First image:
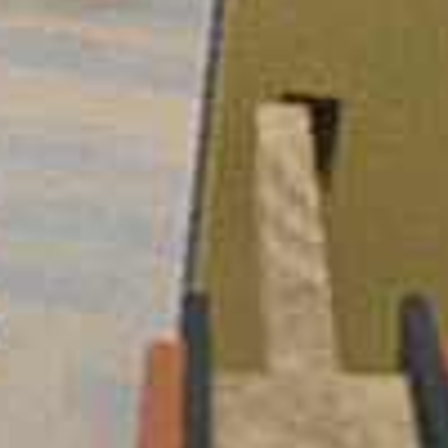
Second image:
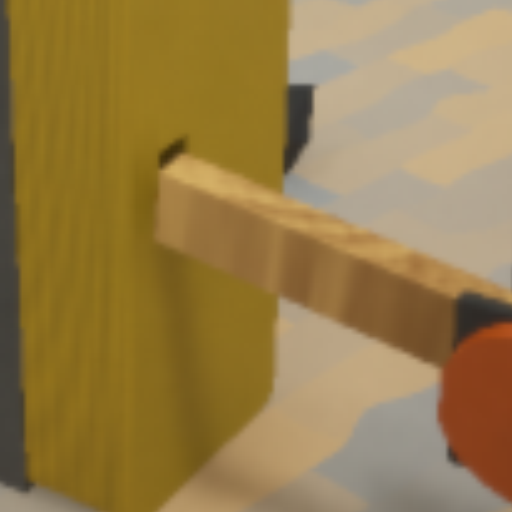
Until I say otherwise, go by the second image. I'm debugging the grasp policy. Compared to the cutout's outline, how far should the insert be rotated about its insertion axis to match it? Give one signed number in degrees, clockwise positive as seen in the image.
5°

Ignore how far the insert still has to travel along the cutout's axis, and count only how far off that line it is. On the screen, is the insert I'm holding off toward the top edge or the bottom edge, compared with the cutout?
bottom

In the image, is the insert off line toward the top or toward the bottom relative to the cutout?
Toward the bottom

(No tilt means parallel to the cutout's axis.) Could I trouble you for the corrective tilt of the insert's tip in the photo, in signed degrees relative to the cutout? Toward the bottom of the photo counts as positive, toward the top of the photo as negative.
+6°

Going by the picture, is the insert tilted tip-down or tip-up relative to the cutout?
tip-up

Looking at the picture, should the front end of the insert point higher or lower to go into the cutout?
lower

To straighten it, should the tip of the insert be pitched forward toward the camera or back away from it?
The tip should be pitched back away from the camera.

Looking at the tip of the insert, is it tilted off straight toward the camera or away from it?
Toward

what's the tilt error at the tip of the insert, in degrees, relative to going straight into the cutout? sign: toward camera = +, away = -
+4°

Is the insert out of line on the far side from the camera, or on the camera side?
On the camera side, 2.3 mm.

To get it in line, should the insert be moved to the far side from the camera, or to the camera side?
To the far side from the camera, 2.3 mm.

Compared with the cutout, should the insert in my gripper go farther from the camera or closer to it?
It should go farther from the camera.
